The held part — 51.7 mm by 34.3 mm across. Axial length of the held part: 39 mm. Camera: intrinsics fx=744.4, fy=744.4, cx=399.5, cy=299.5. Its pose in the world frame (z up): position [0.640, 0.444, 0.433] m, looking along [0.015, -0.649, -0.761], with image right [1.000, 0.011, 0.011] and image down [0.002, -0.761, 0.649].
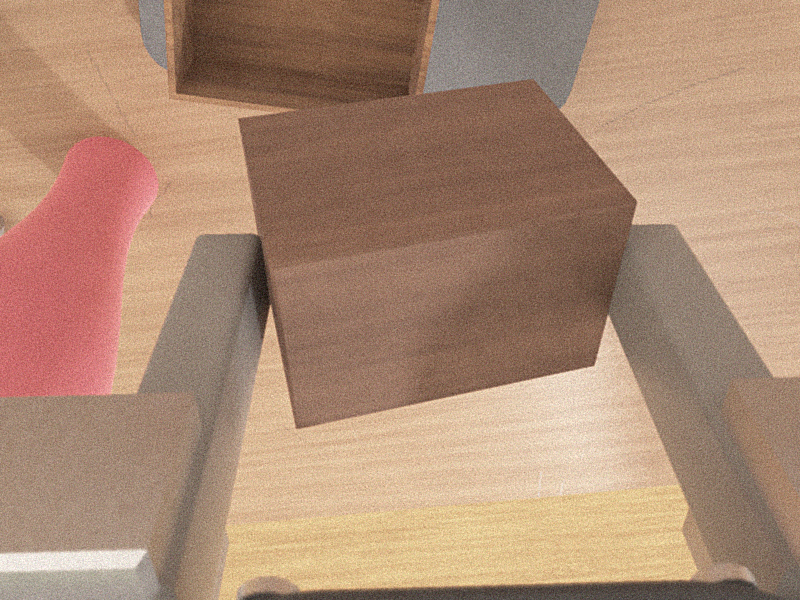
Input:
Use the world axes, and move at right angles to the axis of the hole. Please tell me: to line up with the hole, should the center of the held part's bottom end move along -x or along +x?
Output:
-x

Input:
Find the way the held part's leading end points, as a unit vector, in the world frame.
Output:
[-0.25, 0.04, -0.97]

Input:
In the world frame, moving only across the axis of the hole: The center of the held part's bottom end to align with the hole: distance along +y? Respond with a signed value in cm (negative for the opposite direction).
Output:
+1.35

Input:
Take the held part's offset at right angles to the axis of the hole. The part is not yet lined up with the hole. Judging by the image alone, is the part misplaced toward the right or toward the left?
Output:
Toward the right

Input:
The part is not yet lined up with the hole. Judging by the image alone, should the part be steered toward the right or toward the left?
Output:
Toward the left

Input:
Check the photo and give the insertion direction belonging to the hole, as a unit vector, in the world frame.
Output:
[0.00, 0.00, -1.00]

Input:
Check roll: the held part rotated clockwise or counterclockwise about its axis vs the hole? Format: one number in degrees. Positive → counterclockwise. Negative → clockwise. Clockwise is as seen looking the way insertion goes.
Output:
+9

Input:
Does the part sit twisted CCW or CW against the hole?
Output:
It sits twisted 9° CCW.

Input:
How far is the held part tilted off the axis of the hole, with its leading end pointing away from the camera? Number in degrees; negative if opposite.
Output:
0

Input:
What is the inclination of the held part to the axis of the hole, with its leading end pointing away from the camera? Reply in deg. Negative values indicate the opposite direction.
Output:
0

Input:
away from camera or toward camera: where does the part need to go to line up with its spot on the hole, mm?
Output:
toward camera, 10.7 mm

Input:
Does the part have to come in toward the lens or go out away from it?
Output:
in

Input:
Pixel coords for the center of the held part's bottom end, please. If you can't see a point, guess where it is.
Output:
[391, 181]

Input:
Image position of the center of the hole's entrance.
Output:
[299, 31]

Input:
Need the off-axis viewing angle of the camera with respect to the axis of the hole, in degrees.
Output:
22

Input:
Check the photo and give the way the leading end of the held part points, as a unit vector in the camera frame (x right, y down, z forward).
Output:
[-0.26, -0.66, 0.71]

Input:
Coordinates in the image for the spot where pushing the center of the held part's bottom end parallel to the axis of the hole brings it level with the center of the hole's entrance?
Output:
[391, 92]
